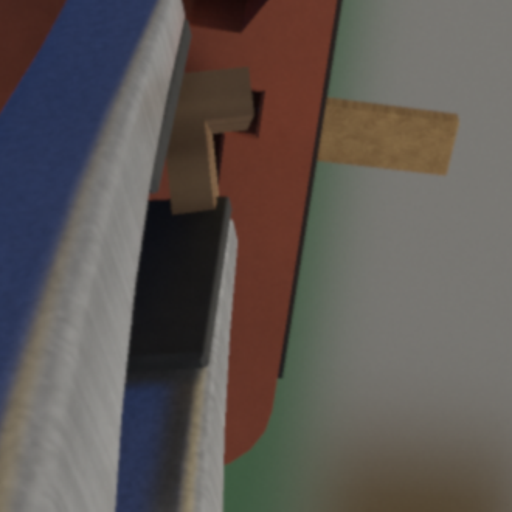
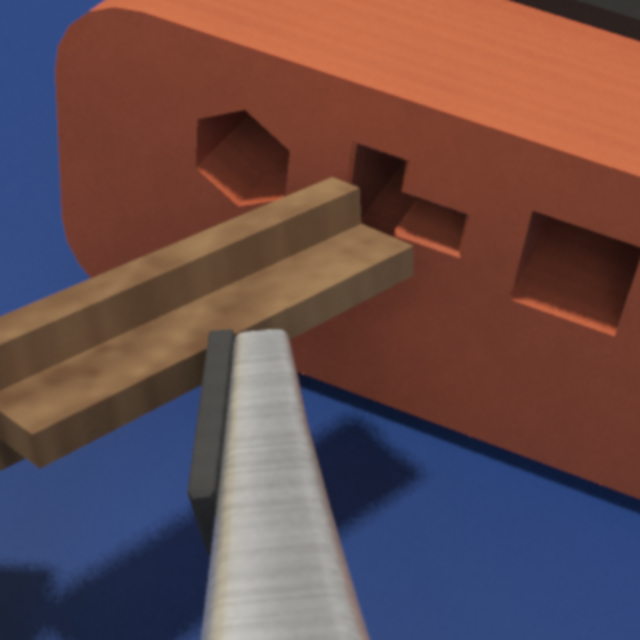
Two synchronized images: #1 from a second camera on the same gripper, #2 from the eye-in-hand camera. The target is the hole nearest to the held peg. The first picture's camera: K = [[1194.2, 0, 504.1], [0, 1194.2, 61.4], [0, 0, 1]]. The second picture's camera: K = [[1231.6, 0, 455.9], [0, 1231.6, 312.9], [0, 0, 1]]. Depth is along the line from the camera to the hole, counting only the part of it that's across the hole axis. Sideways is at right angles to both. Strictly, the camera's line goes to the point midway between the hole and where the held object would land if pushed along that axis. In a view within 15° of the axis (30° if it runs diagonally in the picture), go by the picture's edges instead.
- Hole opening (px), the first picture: x=200, y=135
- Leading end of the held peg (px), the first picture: x=198, y=149
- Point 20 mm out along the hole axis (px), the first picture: x=186, y=196
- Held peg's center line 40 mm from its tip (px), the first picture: x=188, y=144
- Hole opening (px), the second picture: x=404, y=215
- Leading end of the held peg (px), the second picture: x=373, y=243
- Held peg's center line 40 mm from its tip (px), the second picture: x=79, y=384
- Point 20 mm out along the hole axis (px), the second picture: x=340, y=307
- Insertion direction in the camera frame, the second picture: [0.32, -0.57, 0.76]
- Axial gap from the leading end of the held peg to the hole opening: 7.5 mm
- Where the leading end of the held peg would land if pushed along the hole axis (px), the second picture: x=396, y=210
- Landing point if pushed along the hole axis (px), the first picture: x=203, y=128
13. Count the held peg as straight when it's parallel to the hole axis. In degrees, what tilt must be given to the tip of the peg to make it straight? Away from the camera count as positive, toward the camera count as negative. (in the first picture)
-24°
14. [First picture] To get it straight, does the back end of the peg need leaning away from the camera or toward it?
Away from the camera
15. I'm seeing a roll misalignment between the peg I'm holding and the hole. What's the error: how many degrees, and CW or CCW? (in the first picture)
14° CCW
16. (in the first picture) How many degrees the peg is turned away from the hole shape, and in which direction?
14° counterclockwise
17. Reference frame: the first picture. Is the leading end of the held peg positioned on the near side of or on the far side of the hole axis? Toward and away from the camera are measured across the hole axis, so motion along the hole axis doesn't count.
Near side
